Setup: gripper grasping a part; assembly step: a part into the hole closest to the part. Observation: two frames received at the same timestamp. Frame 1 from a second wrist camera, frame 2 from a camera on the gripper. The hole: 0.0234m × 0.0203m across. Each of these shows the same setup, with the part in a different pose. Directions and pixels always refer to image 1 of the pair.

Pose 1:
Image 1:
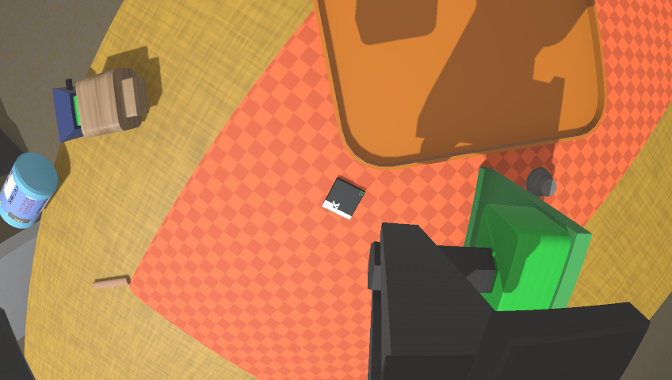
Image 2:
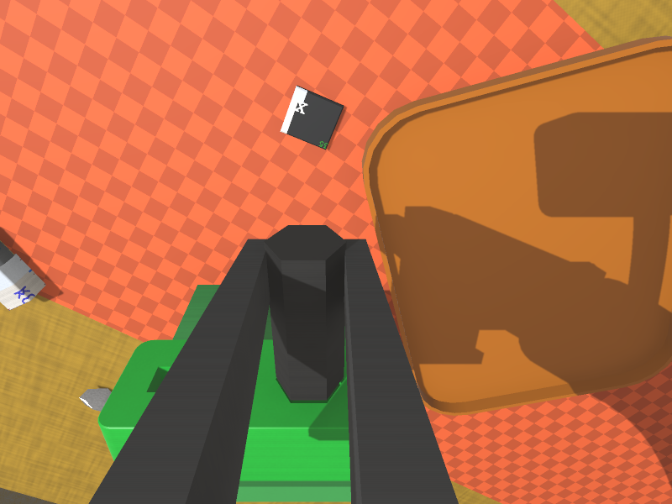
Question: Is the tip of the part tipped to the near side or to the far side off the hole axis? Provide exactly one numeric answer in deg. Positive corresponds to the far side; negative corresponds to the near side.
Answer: 0
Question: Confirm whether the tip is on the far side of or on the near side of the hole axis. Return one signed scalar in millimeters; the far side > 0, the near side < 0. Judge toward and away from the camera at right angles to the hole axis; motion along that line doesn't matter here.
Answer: 0.0
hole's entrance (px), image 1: (486, 270)

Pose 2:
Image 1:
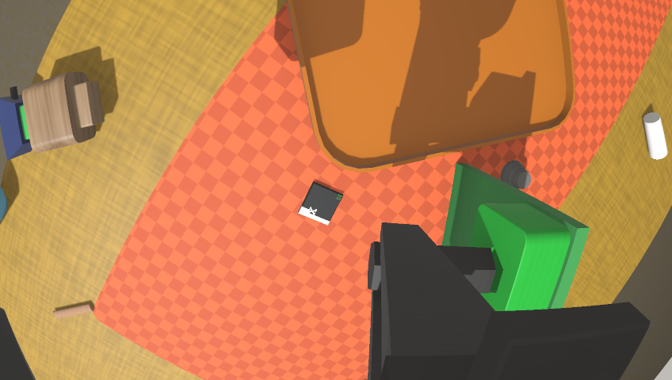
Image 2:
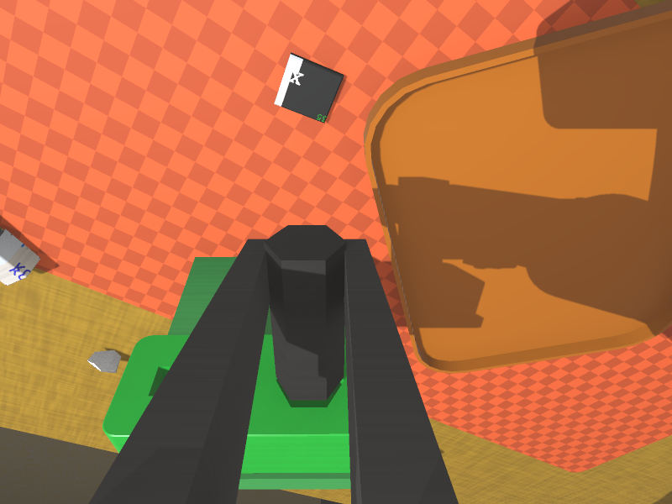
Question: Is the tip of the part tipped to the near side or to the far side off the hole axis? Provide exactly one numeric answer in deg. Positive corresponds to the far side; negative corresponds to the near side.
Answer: -8
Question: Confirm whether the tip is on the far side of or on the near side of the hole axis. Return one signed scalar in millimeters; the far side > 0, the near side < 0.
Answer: 0.0
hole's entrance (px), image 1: (488, 270)

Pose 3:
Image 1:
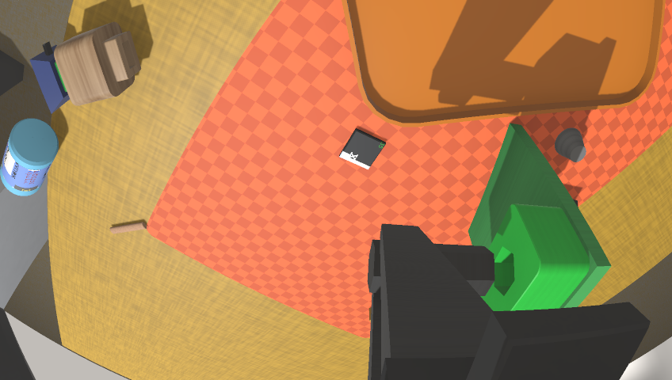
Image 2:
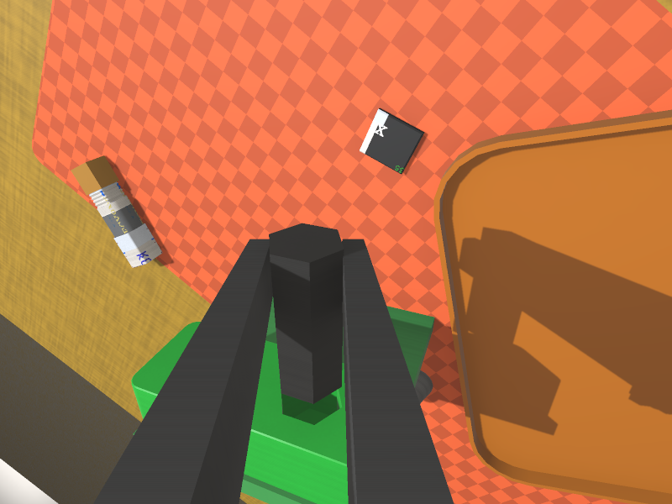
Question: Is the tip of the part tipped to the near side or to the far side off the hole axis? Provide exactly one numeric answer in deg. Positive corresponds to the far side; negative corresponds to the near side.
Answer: 0
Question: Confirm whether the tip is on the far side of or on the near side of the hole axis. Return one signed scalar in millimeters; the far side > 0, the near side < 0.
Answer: 0.0
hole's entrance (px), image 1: (503, 271)

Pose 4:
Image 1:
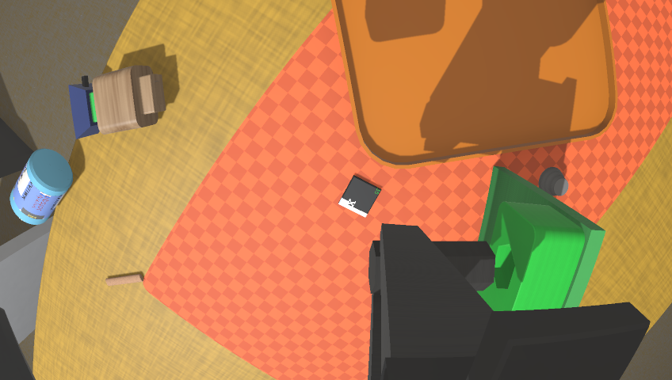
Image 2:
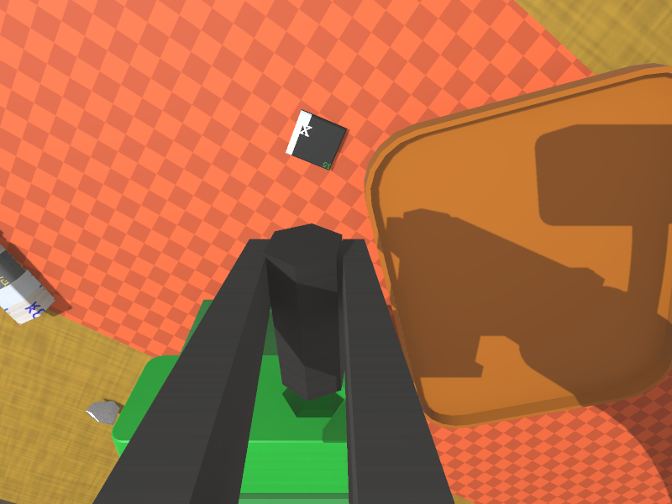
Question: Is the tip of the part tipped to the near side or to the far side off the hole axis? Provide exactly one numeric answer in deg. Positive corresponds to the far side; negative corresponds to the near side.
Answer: 2
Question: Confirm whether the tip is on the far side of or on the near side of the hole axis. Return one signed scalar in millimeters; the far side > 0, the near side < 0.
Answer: 0.1
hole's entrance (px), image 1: (503, 266)

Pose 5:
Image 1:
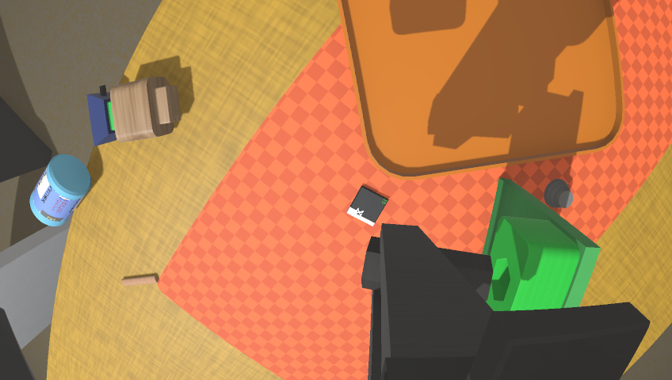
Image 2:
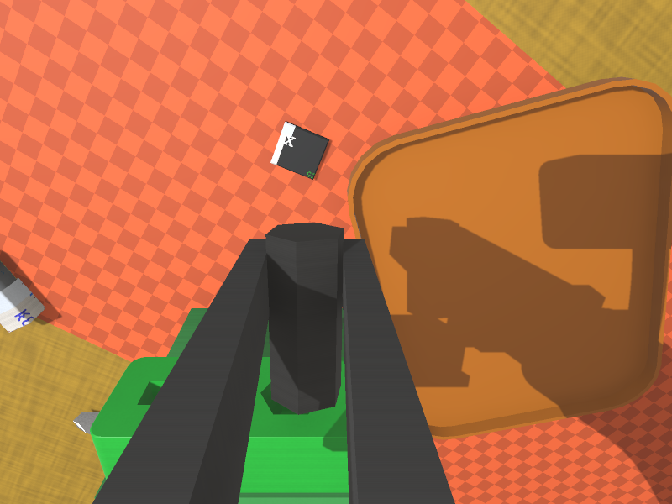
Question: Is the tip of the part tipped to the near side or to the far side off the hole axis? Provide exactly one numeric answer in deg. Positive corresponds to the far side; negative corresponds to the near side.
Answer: -8
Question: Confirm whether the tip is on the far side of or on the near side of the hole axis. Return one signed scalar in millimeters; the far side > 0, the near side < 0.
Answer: -14.8
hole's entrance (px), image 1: (500, 279)
